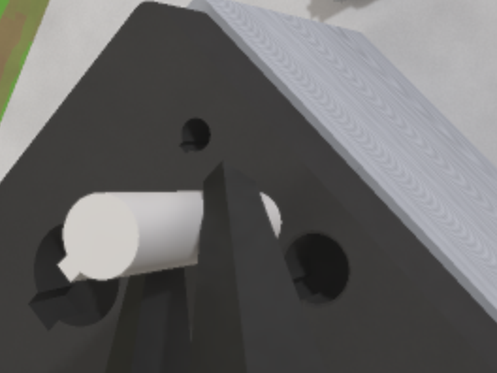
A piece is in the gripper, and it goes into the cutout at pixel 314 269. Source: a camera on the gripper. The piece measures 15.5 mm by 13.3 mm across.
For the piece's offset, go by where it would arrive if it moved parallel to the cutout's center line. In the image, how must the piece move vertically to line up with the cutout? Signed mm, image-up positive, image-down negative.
-12.8 mm
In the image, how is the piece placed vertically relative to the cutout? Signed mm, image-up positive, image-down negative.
+12.8 mm
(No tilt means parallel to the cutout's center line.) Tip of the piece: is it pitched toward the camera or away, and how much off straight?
Away, 5°
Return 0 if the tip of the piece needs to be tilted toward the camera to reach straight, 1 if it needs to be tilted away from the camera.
0
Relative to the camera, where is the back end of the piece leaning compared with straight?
Toward the camera
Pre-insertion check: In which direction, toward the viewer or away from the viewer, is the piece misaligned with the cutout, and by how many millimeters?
Away from the viewer, 7.6 mm
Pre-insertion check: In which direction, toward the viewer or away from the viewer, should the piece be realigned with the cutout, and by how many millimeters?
Toward the viewer, 7.6 mm
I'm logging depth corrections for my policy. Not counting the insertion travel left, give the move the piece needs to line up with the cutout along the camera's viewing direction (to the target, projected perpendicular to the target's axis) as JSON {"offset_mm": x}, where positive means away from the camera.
{"offset_mm": -7.6}
